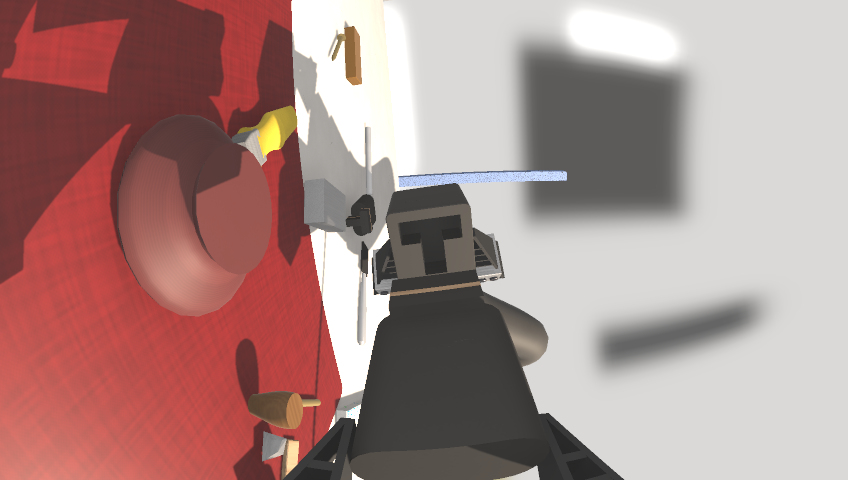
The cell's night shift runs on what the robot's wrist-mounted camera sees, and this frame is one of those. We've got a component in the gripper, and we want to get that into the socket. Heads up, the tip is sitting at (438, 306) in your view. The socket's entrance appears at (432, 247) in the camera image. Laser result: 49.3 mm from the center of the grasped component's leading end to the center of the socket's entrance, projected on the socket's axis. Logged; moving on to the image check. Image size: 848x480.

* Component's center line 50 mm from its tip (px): (447, 433)
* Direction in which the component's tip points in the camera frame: [0.03, -0.41, 0.91]
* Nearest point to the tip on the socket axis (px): (439, 307)
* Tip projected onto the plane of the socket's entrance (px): (432, 246)

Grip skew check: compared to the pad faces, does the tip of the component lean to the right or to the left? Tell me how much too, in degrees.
0°

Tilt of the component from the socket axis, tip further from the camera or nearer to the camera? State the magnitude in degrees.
0°
